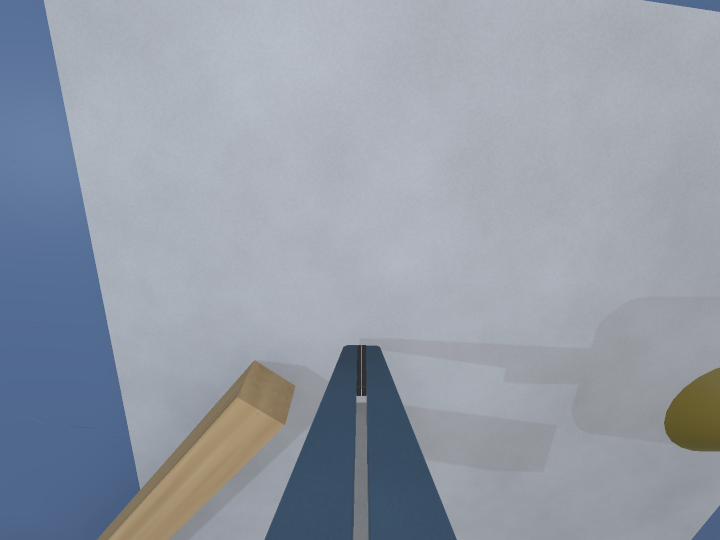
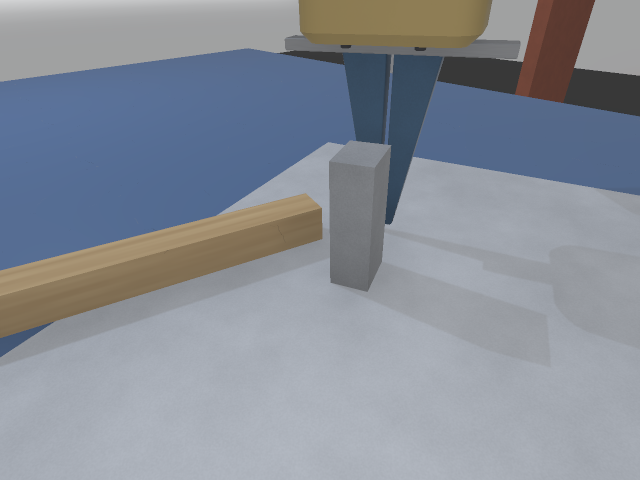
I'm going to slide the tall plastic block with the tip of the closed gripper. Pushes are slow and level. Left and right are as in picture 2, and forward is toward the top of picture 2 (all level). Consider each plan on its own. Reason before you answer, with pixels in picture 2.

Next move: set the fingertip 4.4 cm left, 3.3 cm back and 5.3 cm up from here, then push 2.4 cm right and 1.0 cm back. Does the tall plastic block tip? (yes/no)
Center of mass: (358, 218)
Path: (306, 165) to (357, 172)
The push is 5.8 cm up, and the edge of the base is 1.0 cm past the center of mass.
Tipping takes table friction over about 0.2, and most tables have more.
Answer: yes

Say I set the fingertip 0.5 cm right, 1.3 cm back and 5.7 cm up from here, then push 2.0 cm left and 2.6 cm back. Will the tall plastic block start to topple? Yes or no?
Center of mass: (358, 218)
Path: (400, 142) to (366, 162)
The push is 6.2 cm up, and the edge of the base is 1.5 cm past the center of mass.
Tipping takes table friction over about 0.2, and most tables have more.
Answer: Yes
